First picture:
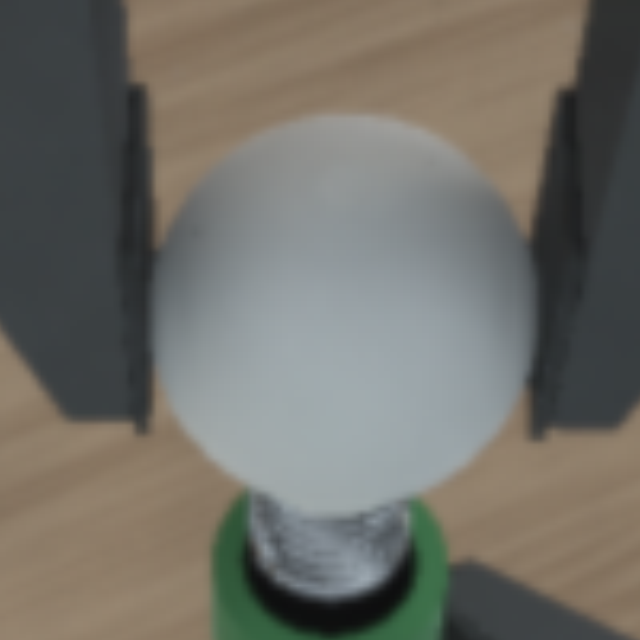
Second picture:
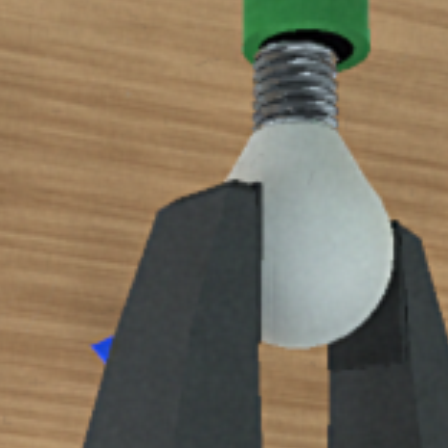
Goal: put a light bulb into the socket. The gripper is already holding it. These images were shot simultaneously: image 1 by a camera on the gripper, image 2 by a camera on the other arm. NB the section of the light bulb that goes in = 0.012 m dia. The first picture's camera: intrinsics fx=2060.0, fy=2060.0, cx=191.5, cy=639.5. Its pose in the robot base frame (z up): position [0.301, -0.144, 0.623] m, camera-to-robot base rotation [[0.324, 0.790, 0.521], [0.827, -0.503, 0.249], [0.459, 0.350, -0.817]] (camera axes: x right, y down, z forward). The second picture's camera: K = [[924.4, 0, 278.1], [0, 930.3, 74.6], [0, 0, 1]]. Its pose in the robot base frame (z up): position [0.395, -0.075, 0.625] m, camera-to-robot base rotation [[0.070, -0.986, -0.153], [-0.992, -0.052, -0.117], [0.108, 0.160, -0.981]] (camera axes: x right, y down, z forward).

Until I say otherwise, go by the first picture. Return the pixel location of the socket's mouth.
[329, 560]

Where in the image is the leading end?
[328, 532]

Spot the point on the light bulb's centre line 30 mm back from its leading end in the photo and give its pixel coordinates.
[344, 281]

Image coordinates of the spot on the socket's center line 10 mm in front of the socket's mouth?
[335, 488]

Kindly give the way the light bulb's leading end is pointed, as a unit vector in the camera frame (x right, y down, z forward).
[0.03, 0.47, 0.88]

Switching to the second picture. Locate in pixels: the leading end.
[294, 57]

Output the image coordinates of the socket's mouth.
[306, 50]

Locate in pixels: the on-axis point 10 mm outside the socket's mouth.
[307, 118]

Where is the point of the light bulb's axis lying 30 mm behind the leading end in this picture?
[297, 273]

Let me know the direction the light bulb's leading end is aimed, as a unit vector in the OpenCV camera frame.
[0.00, -0.92, 0.40]

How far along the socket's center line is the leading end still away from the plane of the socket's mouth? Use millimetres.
0.2 mm

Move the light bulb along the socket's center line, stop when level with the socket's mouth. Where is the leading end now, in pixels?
[294, 56]

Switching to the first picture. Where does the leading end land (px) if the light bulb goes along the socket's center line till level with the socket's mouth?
[328, 533]

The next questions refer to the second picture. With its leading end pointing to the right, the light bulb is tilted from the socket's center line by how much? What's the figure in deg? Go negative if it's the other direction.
0

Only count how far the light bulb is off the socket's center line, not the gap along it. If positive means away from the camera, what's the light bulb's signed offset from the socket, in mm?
+1.8 mm
